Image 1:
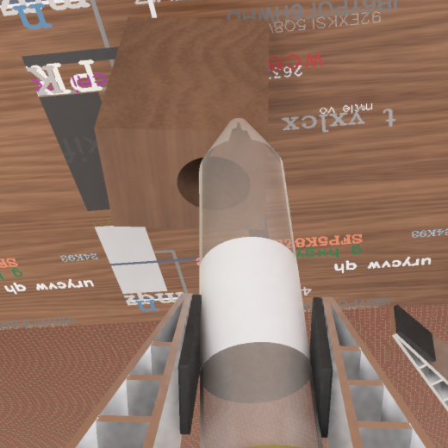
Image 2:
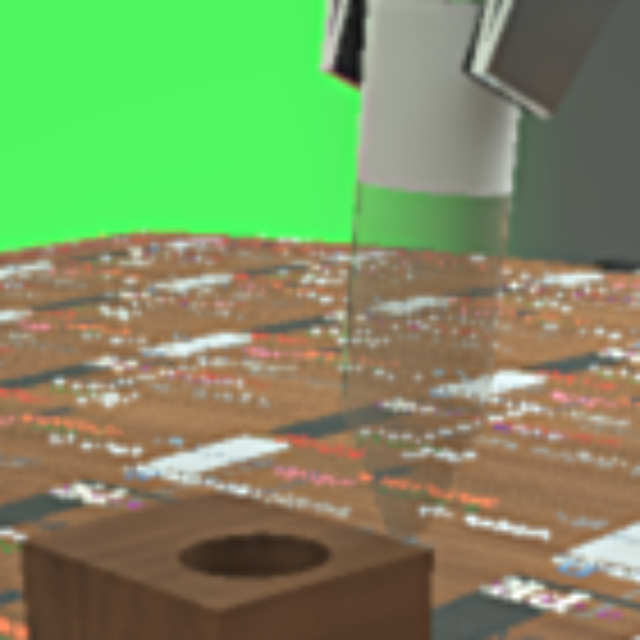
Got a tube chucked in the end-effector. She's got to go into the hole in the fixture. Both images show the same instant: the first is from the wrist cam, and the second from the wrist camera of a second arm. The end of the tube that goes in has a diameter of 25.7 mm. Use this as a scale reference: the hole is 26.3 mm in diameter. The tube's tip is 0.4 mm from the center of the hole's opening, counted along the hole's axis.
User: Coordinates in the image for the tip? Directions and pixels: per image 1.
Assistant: (238, 125)
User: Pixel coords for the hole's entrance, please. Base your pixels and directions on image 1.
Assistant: (213, 184)
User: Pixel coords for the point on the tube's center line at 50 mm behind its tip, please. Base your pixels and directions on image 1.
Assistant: (246, 236)
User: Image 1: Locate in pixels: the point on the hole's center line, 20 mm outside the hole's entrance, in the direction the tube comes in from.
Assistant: (209, 225)
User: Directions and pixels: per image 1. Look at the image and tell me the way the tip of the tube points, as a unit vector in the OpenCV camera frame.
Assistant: [-0.07, -0.70, 0.71]
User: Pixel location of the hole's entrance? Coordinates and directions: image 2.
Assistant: (255, 554)
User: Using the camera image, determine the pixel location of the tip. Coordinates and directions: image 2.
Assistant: (404, 532)
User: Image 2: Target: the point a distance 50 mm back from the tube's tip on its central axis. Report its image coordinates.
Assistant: (427, 255)
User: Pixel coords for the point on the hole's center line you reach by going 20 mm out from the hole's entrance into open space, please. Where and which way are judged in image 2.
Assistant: (252, 441)
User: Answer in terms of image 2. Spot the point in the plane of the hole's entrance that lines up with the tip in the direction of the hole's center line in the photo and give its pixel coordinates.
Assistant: (404, 534)
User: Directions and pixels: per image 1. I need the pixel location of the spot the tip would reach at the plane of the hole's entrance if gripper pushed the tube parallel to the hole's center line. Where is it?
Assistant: (238, 124)
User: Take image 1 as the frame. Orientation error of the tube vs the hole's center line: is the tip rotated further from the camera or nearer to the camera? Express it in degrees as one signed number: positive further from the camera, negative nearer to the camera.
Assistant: 1
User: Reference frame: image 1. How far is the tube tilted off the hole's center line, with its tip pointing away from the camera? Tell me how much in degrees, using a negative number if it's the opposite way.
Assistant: 1
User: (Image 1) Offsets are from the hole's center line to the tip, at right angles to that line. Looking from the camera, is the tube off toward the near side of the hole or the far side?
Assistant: Near side
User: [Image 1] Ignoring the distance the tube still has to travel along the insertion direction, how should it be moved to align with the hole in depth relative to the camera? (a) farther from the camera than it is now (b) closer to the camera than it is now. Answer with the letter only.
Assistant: a
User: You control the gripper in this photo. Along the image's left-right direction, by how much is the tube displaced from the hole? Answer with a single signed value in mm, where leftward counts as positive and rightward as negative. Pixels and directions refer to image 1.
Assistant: -6.7 mm
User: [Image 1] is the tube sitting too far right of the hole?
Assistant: yes
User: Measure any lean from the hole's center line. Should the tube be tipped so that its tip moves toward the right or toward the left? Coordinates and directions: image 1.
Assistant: Its tip should move toward the right.
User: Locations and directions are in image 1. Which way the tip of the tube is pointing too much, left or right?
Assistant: It points too much to the left.
